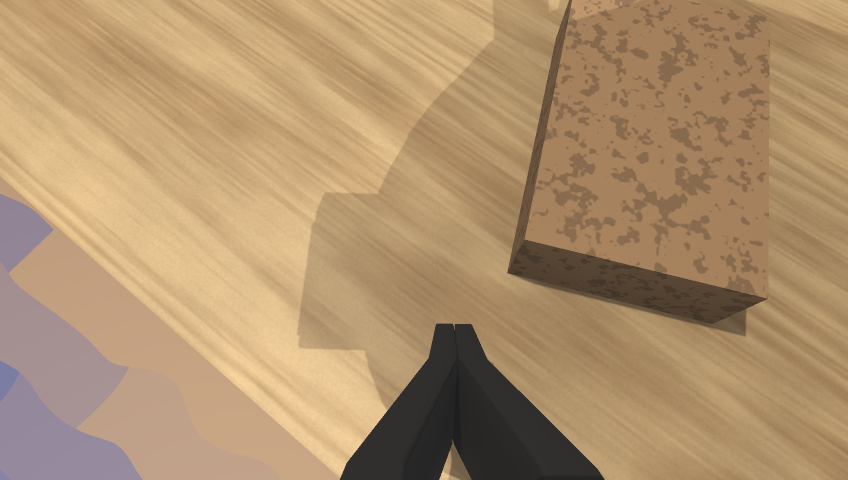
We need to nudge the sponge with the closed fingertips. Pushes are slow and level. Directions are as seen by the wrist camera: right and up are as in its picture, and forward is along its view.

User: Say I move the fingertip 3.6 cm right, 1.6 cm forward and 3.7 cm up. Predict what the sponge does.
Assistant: It slides along with almost no turn.

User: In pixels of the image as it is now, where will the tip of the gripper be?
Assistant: (575, 221)

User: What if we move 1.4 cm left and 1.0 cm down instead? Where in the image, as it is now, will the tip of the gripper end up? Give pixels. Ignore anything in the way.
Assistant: (396, 405)

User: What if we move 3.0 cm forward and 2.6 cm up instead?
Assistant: (446, 259)

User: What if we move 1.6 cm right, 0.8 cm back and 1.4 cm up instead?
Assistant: (520, 314)

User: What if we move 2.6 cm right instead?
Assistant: (553, 365)
